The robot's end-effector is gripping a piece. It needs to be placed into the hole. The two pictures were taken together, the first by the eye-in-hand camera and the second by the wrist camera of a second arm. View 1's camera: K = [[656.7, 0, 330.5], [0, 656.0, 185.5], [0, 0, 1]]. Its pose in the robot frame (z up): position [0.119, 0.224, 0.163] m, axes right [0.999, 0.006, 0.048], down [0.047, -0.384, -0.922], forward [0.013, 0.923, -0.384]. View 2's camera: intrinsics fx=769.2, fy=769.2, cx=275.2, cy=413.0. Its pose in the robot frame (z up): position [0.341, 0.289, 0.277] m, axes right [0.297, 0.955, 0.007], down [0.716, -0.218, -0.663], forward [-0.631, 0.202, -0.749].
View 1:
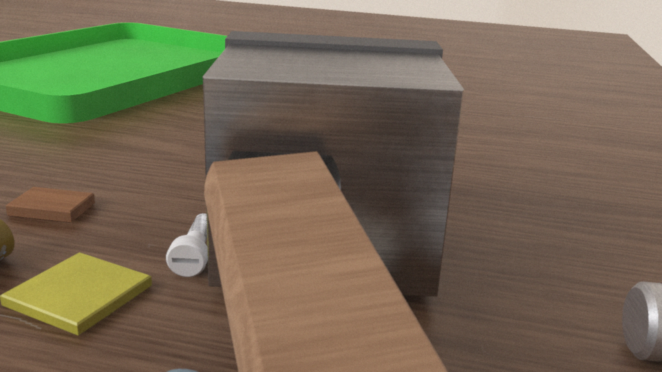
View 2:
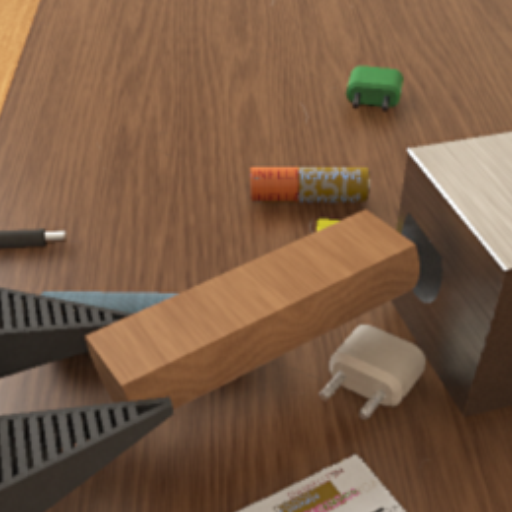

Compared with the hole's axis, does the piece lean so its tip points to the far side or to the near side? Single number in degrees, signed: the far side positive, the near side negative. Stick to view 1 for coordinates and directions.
-1

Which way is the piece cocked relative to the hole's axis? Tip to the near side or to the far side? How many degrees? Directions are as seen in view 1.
1 deg to the near side

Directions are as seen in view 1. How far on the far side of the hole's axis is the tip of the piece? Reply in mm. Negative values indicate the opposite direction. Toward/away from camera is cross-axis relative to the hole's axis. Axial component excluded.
-3.4

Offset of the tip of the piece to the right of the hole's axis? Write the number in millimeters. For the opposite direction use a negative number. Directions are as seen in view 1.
-4.3

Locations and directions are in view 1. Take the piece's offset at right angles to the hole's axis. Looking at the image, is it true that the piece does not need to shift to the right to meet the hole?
No

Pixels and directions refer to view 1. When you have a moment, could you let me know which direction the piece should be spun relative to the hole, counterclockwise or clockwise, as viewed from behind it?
Clockwise

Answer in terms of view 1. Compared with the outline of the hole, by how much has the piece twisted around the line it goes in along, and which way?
Anticlockwise, 3°.

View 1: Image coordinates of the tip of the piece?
(267, 188)

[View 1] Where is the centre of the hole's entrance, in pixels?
(281, 185)

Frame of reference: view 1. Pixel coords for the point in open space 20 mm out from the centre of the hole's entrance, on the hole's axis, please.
(276, 209)

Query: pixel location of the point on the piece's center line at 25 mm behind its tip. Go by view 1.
(282, 228)

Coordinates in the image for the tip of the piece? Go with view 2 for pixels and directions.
(389, 249)

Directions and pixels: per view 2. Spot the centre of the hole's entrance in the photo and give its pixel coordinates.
(420, 256)

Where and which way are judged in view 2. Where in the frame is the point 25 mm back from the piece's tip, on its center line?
(340, 272)

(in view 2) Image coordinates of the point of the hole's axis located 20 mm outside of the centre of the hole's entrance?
(376, 264)

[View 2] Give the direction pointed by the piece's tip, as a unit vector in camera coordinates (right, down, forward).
[0.84, -0.45, 0.31]

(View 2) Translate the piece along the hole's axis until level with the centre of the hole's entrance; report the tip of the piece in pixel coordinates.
(418, 243)

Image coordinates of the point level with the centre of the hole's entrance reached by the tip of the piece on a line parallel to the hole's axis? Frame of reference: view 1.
(271, 173)
